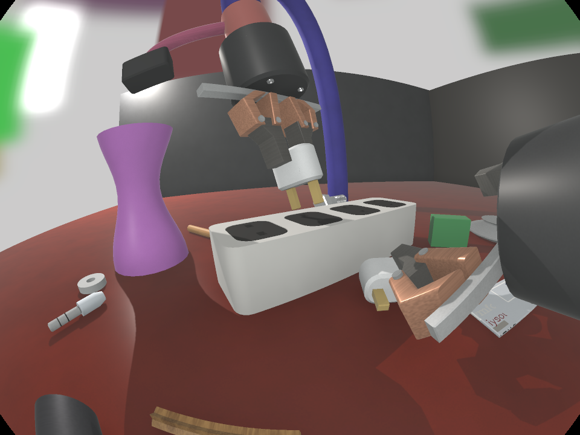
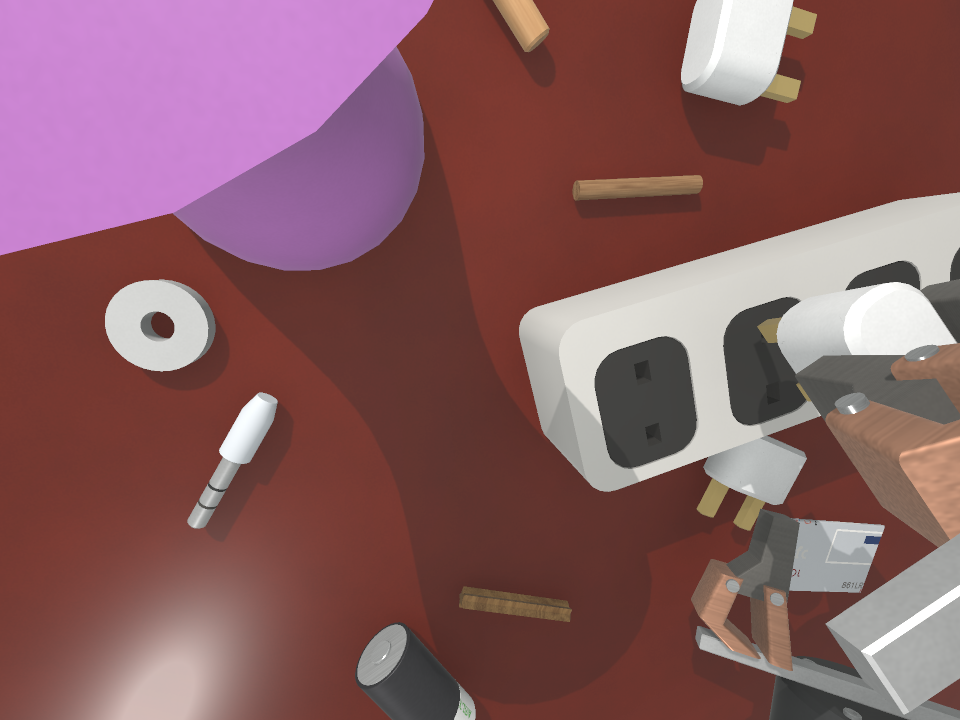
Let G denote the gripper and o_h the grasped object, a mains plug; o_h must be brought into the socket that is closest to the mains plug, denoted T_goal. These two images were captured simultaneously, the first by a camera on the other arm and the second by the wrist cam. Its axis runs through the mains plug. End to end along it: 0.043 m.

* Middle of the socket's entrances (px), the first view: x=312, y=217
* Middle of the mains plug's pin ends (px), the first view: x=307, y=206
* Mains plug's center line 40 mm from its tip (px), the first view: x=291, y=154
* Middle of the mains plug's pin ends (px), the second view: x=786, y=360
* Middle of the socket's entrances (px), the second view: x=770, y=363
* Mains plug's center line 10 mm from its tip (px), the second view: x=809, y=360
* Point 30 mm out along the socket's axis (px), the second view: x=861, y=386
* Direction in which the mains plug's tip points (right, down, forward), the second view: [0.00, 0.00, 1.00]
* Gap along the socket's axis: 8 mm
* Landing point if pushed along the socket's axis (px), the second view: x=764, y=355
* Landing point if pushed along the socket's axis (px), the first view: x=307, y=217
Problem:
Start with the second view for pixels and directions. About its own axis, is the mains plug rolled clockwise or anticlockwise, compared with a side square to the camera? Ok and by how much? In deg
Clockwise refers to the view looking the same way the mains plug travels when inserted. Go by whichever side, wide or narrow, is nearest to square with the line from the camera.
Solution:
Anticlockwise, 34°
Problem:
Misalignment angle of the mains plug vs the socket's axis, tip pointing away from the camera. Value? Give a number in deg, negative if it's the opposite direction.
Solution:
14
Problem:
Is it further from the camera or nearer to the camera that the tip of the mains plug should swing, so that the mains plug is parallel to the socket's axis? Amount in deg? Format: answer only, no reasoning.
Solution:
Nearer, 14°
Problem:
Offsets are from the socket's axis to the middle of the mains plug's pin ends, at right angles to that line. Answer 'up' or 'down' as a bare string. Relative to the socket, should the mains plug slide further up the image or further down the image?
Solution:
down
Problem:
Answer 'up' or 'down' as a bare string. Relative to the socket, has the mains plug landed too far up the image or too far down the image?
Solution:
up
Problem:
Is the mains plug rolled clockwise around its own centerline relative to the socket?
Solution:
No
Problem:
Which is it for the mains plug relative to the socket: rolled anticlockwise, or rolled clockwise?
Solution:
Anticlockwise
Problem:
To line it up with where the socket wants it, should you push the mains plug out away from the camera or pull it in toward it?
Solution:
Push out
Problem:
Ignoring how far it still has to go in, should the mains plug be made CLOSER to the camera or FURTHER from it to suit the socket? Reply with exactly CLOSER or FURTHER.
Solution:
FURTHER
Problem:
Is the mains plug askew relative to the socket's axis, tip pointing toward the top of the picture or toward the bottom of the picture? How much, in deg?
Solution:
Down, 9°
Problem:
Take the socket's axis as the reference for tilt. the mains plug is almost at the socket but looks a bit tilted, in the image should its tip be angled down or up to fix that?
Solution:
its tip should be angled up.
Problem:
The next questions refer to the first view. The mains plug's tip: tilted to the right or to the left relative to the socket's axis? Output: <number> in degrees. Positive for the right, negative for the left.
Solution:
15
